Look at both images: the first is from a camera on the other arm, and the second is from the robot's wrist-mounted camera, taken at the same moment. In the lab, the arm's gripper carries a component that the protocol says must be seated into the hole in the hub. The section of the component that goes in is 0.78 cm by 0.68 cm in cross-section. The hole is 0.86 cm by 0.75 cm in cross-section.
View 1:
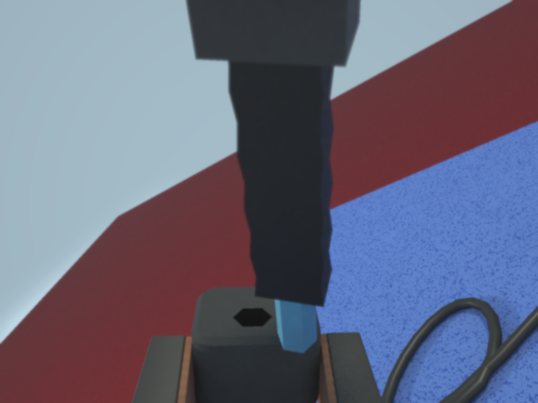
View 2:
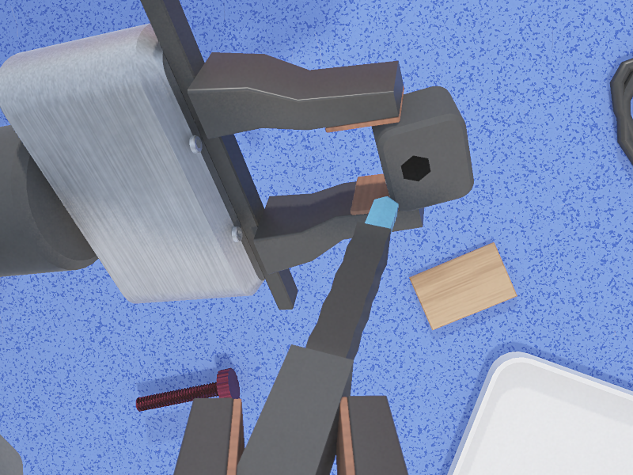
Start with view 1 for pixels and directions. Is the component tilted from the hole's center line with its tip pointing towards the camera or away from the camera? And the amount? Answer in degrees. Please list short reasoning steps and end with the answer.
If it were straight, the component would be seen about 56° from end-on
It's seen about 36° from end-on
Its rear end leans 56 - 36 = 20° towards the camera, so its tip points away from the camera
Answer: away, 20°
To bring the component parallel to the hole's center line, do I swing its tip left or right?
left
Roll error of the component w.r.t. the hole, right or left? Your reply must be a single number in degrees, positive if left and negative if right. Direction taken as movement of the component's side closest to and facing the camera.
17
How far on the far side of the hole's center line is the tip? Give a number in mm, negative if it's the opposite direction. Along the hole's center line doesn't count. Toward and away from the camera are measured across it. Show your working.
View 1: tip at [297, 337], hole at [252, 317]
View 2: tip at [386, 207], hole at [415, 168]
Let g be the gap along the axis, d the offset away from view 1's camera, and s the offset to the right in view 1
s ≈ 9.2 mm
In view 1 it looks -4.2 mm out along the axis: 0.85 g + 0.52 d - 0.02 s = -4.2
In view 2 it looks -11.1 mm across the axis (right is positive): 0.99 d - 0.15 s = -11.1
Solving: g = 1.3 mm, d = -9.8 mm
Answer: -9.8
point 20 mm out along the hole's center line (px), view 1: [251, 231]
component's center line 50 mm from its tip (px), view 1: [285, 121]
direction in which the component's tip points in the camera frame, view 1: [0.07, 0.76, 0.64]
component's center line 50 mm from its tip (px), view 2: [336, 338]
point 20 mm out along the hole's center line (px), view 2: [431, 212]
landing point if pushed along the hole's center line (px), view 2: [385, 204]
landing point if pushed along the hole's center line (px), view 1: [297, 343]
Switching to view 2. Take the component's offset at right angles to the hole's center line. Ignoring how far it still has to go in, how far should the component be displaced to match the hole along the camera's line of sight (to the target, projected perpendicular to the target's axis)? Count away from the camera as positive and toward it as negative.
-8.3 mm
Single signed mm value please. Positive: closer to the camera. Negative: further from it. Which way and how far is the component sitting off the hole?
-8.3
